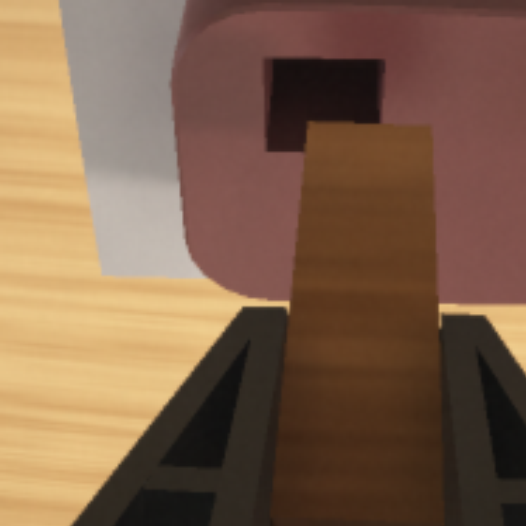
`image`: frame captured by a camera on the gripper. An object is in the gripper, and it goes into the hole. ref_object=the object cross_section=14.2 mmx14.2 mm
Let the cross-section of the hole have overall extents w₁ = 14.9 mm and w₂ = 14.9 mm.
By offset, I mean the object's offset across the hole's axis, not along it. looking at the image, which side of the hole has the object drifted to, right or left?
right
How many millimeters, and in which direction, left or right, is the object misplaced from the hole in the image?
5.6 mm, right
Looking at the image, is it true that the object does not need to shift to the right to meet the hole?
Yes
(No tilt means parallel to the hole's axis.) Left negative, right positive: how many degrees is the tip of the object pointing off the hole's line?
2°
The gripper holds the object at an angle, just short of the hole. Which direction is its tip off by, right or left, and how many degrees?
Right, 2 degrees
